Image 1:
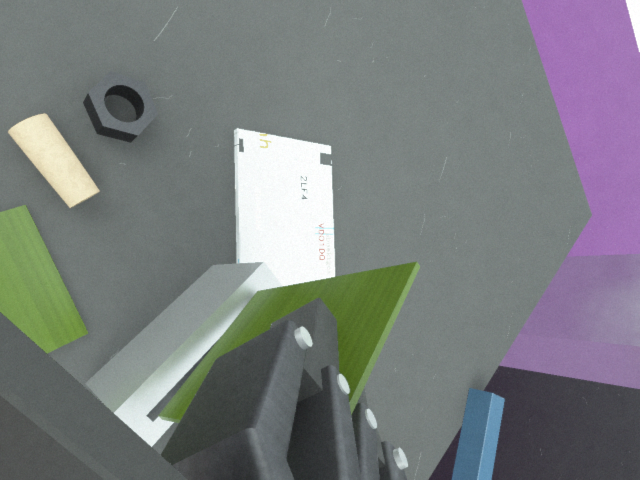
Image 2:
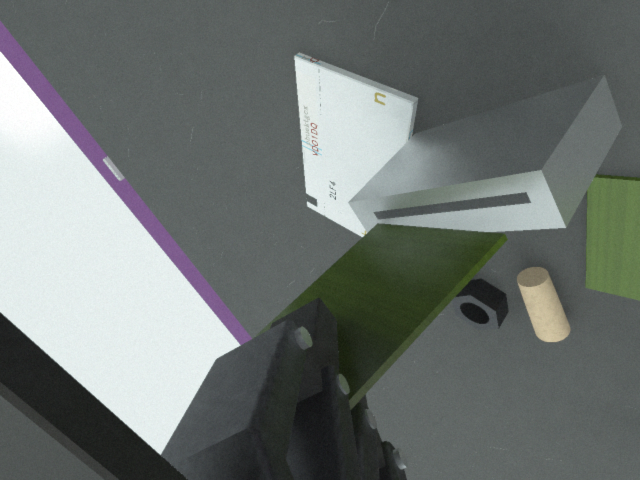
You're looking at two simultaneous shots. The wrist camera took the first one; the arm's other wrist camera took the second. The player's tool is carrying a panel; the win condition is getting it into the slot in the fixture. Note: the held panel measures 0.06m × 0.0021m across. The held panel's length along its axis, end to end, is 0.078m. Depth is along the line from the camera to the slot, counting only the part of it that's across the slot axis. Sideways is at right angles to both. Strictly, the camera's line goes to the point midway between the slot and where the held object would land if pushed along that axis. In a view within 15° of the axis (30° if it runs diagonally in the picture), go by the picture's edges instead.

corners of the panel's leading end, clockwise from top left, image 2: (378,222), (503,232), (507,238), (381,227)

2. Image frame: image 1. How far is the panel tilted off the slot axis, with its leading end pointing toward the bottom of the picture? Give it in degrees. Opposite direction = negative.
10
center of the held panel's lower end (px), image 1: (215,347)
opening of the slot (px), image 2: (438,208)
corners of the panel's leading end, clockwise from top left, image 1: (256,291), (259,295), (163,418), (158,414)
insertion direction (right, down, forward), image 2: [0.61, -0.64, 0.47]
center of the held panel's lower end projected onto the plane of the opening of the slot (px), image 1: (207,345)
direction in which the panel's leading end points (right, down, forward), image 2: [0.71, -0.63, 0.30]
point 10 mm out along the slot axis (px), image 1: (222,356)
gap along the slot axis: 0.7 cm
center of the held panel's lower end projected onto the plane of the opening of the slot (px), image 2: (441,216)
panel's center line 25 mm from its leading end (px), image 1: (255,346)
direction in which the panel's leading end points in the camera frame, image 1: [-0.71, 0.19, 0.68]
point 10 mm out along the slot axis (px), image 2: (423,227)

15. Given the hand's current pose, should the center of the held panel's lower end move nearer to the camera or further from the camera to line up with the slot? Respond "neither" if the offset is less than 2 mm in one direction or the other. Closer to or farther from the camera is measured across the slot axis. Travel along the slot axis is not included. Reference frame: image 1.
further
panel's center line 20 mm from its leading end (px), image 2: (390,269)
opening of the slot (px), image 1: (211,352)
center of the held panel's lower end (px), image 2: (431,229)

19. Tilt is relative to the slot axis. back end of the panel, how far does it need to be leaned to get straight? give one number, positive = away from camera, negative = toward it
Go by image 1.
-5°

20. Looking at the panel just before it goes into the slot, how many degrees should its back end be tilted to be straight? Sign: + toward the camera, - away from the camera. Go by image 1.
+5°

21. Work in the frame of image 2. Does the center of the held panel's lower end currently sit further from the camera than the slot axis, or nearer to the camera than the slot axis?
further

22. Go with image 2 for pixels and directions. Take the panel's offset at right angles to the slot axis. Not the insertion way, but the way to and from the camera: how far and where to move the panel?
2 mm closer to the camera
